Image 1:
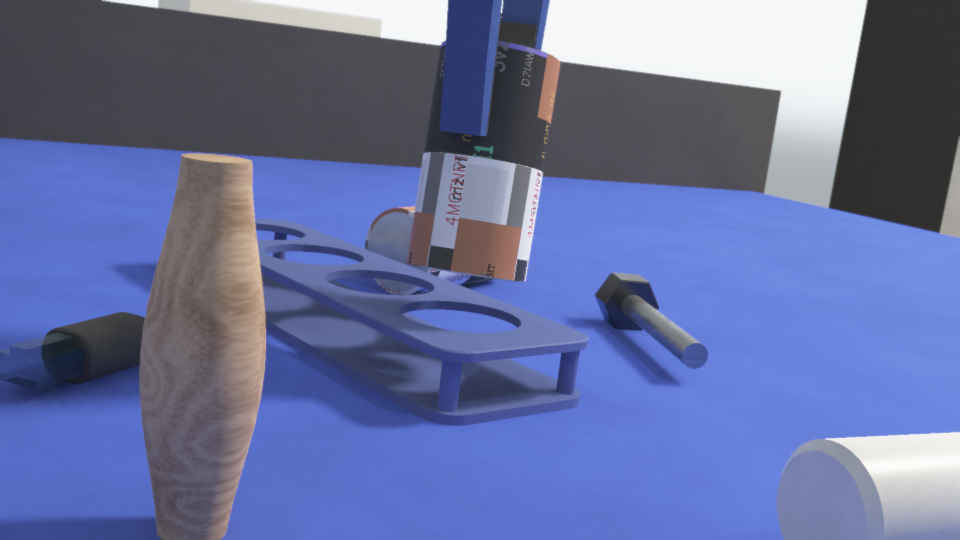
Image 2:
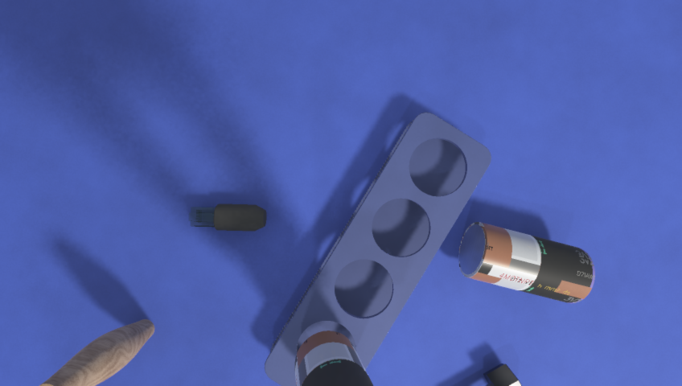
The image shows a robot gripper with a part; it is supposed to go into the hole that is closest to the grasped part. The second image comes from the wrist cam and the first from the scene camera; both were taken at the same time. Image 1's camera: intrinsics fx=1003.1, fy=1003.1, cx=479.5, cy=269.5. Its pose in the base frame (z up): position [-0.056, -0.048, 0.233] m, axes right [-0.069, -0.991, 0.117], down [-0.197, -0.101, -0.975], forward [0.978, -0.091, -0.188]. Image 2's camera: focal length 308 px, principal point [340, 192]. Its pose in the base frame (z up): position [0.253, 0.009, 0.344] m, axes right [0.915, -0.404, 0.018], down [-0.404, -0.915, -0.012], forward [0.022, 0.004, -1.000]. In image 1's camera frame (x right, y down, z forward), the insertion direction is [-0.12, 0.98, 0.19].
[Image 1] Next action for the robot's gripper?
Swing the part's tail end 2.4° left and 9.9° towards the camera, pivoting on its leading end. Then slide it straight in.
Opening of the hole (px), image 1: [460, 315]
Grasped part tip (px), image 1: [465, 273]
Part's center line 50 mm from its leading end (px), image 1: [494, 92]
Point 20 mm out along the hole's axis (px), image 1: [468, 244]
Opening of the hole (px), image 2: [326, 350]
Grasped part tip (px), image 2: [325, 361]
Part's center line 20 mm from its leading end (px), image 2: [332, 383]
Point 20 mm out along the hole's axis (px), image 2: [325, 370]
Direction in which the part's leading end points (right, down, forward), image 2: [-0.19, 0.03, 0.98]
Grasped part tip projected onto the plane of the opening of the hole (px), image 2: [326, 350]
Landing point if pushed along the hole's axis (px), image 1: [460, 315]
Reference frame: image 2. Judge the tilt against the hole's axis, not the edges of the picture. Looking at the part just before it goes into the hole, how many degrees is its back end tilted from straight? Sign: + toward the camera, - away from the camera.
+1.6°
